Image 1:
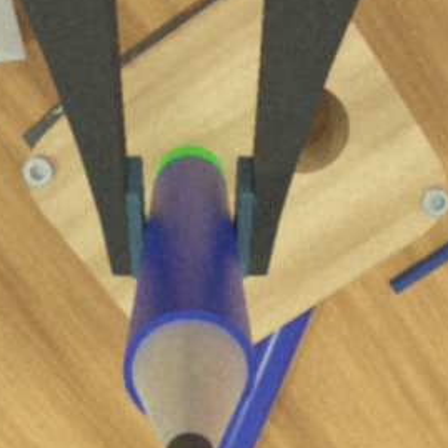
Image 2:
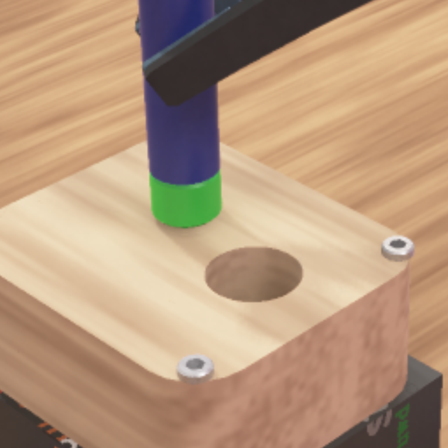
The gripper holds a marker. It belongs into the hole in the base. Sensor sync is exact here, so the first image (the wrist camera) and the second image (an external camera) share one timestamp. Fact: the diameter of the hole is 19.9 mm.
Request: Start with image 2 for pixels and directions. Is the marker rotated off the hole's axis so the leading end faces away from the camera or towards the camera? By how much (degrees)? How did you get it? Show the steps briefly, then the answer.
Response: If it were straight, the marker would be seen about 58° from end-on
It's seen about 58° from end-on
Its rear end leans 58 - 58 = 0°
=> 0 deg
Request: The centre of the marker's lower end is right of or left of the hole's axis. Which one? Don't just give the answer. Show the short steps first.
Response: Leading end at [186, 211], hole at [253, 273]
Gap along the axis ≈ 1.1 mm
Pushed straight in, it lands at [187, 215]
Its miss has a component of 64.3 px left
Scale that way ≈ 4.87 px/mm
Offset = 64.3 / 4.87 = 13.2 mm
=> Left
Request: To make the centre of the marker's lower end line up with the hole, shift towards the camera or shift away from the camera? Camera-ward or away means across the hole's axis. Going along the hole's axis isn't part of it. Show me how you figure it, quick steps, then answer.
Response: Image 2: leading end at [186, 211], hole at [253, 273]
Image 1: leading end at [189, 178], hole at [303, 128]
Let g be the gap along the axis, d the offset away from image 2's camera, and s the offset to the right in image 2
s ≈ -13.2 mm
In image 2 it looks 13.6 mm out along the axis: 0.83 g + 0.56 d + 0.01 s = 13.6
In image 1 it looks -5.9 mm out along the axis: 0.22 g - 0.68 d - 0.7 s = -5.9
Solving: g = 1.2 mm, d = 22.7 mm
=> Towards
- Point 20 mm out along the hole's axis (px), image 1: [317, 147]
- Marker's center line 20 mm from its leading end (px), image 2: [182, 129]
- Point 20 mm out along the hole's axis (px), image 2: [251, 189]
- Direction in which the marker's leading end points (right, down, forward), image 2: [-0.02, 0.86, 0.52]
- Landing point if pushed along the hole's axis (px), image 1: [189, 176]
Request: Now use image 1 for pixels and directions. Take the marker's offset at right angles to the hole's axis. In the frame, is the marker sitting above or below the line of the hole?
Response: Below
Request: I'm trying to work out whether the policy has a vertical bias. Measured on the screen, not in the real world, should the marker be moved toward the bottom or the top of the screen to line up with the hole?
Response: Top
